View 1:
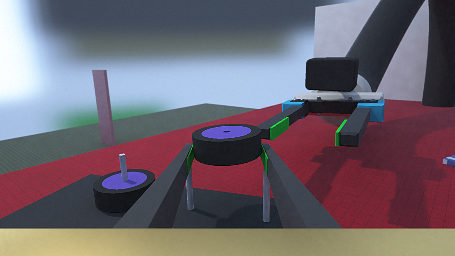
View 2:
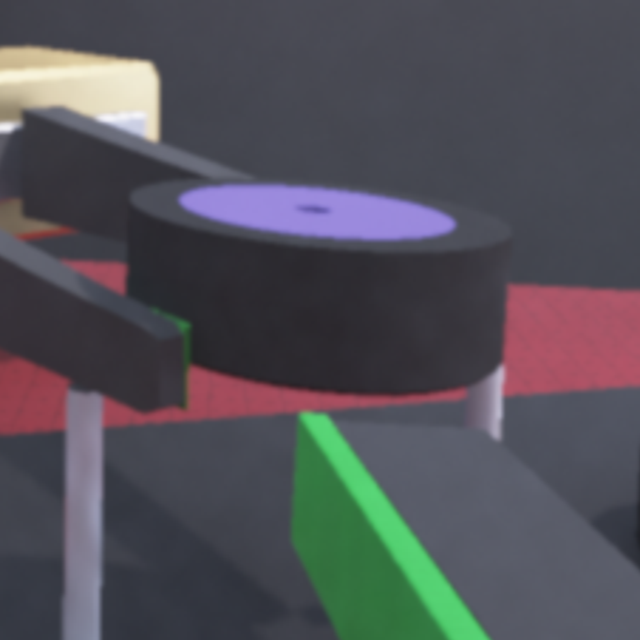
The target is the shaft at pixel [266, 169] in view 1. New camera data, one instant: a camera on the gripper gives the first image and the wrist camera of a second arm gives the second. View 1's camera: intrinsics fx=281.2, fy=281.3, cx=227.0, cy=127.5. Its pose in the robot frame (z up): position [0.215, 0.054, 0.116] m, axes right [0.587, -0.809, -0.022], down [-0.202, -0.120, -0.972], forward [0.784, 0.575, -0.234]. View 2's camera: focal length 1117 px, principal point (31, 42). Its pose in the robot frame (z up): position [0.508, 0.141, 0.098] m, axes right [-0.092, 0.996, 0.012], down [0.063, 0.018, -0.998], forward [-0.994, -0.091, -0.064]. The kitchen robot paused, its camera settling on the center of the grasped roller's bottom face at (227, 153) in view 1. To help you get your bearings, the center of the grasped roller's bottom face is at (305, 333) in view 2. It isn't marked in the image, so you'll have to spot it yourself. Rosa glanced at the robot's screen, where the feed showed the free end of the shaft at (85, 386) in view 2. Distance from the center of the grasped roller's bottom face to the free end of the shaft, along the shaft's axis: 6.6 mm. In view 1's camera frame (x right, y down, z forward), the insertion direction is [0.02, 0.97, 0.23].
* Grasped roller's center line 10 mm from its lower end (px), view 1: (226, 140)
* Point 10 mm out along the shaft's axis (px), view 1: (266, 154)
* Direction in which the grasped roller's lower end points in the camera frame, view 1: [0.07, 0.97, 0.24]
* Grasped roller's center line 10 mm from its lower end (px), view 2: (310, 255)
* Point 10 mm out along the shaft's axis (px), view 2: (86, 309)
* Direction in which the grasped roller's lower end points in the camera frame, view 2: [-0.05, 1.00, 0.04]
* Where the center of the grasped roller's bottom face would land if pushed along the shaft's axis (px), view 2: (304, 384)
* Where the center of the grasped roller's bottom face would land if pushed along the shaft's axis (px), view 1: (228, 162)
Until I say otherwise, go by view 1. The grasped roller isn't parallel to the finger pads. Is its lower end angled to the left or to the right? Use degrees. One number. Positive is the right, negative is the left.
3.7
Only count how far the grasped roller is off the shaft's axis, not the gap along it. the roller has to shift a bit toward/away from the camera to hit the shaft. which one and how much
toward, 11 mm
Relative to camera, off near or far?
Far
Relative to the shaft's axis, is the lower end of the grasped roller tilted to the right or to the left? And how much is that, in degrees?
Right, 2.5°
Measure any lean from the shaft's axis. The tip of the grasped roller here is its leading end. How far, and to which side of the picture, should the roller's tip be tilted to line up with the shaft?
2.5° to the left
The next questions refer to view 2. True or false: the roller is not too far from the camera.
False
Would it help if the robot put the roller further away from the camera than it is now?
No
